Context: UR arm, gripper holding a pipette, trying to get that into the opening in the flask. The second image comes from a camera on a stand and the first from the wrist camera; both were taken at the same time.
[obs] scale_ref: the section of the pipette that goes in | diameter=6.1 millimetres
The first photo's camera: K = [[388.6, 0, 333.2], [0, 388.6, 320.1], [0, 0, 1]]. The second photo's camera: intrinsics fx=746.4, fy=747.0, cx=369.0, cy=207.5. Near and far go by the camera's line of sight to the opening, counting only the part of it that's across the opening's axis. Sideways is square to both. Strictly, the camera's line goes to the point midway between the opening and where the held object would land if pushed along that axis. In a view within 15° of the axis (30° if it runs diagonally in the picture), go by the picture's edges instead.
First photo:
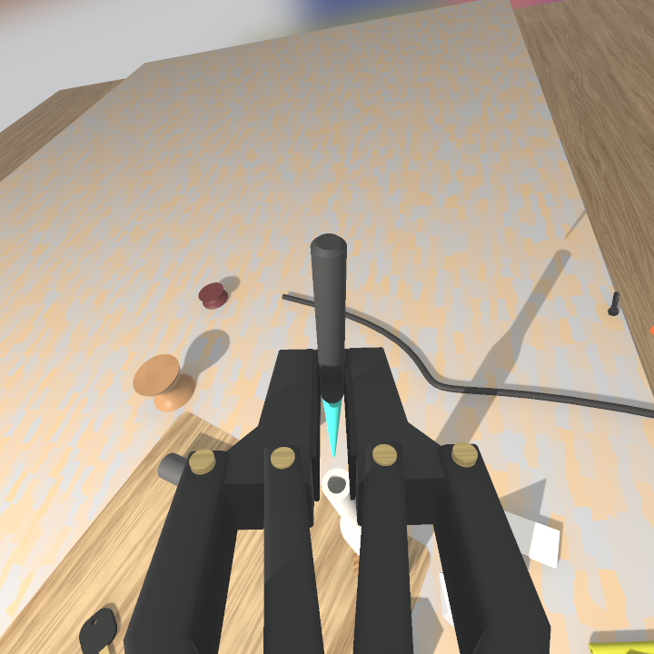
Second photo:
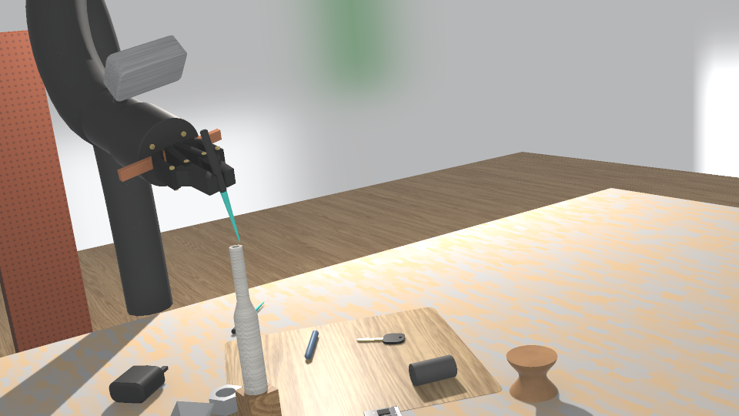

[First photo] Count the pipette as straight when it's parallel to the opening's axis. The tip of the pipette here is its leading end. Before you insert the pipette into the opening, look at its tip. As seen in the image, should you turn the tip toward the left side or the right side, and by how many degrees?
The right side, 9 degrees
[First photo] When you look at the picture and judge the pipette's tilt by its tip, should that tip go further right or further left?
The tip should go further right.
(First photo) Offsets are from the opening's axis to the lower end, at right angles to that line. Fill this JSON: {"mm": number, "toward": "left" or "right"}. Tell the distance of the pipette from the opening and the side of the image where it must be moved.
{"mm": 4.4, "toward": "left"}
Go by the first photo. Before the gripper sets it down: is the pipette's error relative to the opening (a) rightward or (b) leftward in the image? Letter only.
a
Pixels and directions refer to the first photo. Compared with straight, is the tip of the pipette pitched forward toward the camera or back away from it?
The tip is pitched back away from the camera.
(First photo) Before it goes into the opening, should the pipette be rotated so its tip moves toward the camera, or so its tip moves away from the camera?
It should be rotated so its tip moves toward the camera.
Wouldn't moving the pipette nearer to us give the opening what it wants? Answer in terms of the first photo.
Yes
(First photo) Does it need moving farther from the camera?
No.
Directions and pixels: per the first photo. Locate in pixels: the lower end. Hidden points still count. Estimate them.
(333, 455)
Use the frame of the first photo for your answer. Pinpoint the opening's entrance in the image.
(336, 483)
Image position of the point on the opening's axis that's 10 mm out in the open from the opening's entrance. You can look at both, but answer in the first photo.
(331, 475)
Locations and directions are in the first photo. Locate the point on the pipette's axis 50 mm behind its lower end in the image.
(332, 392)
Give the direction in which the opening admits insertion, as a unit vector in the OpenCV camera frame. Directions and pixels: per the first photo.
[0.19, 0.62, 0.76]
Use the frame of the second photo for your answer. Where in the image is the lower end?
(239, 241)
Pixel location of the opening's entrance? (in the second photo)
(235, 246)
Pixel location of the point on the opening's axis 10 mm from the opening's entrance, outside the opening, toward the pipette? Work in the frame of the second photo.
(234, 236)
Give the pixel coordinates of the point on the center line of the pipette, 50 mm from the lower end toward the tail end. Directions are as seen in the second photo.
(223, 190)
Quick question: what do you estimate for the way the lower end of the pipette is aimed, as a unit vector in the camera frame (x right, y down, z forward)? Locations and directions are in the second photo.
[0.23, 0.91, 0.34]
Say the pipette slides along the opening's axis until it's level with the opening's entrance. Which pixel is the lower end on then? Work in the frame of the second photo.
(240, 248)
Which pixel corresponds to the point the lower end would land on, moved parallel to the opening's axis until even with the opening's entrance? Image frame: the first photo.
(336, 461)
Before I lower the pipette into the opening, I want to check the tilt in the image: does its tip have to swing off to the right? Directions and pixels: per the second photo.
No
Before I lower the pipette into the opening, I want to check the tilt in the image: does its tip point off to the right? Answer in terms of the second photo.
Yes
